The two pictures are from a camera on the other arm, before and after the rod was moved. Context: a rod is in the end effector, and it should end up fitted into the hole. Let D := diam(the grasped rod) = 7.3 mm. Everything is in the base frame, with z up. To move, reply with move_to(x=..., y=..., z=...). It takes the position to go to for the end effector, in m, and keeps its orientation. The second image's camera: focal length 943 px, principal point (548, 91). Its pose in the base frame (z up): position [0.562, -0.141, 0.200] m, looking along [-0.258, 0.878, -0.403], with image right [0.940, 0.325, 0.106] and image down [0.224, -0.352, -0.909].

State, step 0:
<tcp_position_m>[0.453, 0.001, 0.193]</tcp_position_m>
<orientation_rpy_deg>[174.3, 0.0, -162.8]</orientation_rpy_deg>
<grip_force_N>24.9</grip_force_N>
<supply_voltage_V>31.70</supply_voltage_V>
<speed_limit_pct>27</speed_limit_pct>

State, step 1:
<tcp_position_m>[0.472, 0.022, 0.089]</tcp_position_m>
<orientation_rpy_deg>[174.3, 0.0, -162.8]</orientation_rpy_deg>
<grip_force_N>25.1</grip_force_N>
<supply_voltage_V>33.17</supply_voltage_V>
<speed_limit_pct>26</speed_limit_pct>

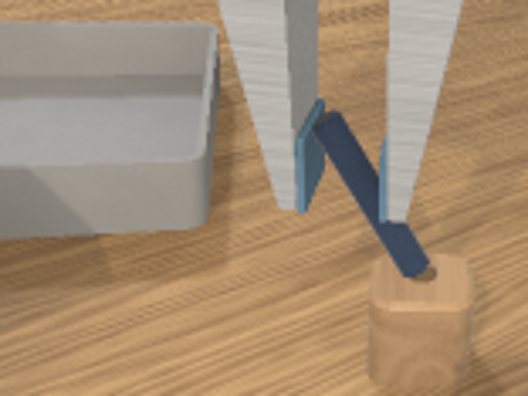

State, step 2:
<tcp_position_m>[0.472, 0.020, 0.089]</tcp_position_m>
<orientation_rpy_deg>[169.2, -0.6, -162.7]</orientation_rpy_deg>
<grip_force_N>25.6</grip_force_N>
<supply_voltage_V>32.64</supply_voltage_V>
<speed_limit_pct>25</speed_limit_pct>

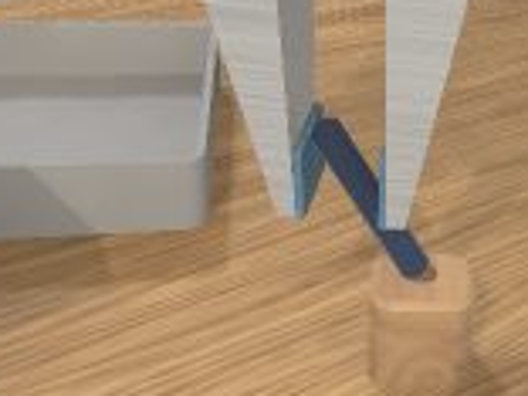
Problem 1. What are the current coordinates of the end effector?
[0.472, 0.020, 0.089]

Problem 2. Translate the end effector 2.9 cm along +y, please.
move_to(x=0.472, y=0.049, z=0.089)

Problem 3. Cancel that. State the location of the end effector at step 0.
[0.453, 0.001, 0.193]
